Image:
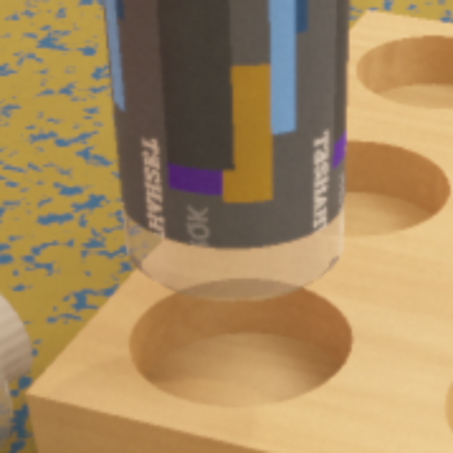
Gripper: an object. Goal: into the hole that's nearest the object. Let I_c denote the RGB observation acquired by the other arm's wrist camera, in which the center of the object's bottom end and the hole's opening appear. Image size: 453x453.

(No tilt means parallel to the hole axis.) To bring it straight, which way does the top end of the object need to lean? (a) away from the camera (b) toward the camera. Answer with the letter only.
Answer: b
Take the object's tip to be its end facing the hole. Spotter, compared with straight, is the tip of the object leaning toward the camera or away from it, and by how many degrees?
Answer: Toward the camera, 2°
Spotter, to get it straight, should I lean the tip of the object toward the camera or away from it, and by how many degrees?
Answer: Away from the camera, 2°
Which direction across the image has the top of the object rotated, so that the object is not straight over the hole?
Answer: Right
